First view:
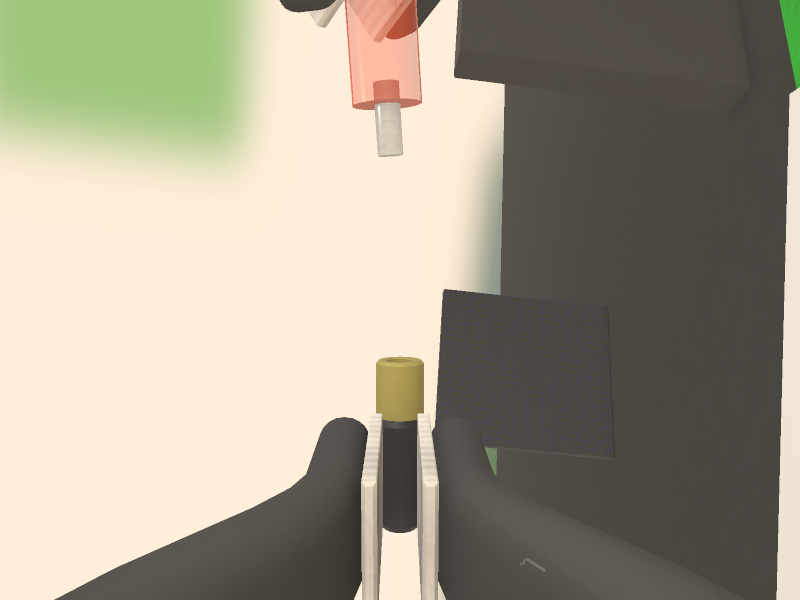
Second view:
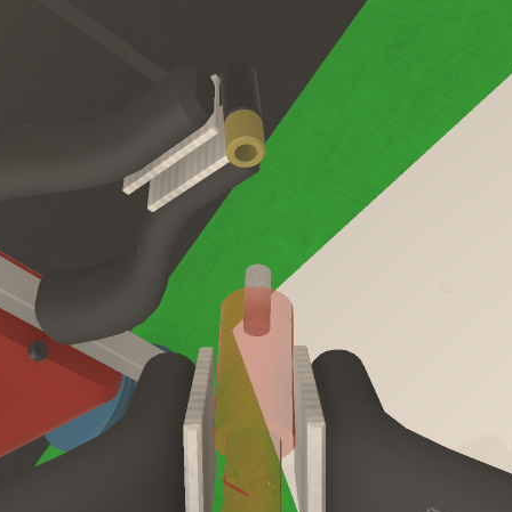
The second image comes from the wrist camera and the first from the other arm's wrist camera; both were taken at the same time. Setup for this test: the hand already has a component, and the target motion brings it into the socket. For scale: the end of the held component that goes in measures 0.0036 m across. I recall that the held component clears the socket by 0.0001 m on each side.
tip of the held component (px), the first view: (390, 155)
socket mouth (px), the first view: (399, 359)
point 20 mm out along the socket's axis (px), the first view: (399, 217)
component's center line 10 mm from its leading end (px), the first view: (385, 81)
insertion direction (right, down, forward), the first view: [0.00, 1.00, 0.07]
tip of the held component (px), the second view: (258, 272)
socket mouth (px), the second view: (246, 153)
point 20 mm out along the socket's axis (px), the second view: (254, 237)
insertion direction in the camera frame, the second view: [-0.08, -0.69, 0.72]
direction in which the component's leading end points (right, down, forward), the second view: [0.02, -0.69, 0.72]
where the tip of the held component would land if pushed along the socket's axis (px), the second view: (245, 145)
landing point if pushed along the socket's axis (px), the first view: (390, 358)

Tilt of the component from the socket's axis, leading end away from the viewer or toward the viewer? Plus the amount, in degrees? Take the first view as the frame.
4 deg away

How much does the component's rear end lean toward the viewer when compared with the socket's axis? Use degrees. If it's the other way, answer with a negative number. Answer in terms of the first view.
4

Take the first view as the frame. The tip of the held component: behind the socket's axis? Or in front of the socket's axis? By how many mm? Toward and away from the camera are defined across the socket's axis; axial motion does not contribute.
1.0 mm behind

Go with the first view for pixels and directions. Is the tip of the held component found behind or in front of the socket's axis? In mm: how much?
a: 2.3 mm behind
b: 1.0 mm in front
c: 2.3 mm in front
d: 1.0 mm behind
d

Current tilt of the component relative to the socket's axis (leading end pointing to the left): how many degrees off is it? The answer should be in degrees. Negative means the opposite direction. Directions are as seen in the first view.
-4

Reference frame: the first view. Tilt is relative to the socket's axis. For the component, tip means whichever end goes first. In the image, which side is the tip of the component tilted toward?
Right
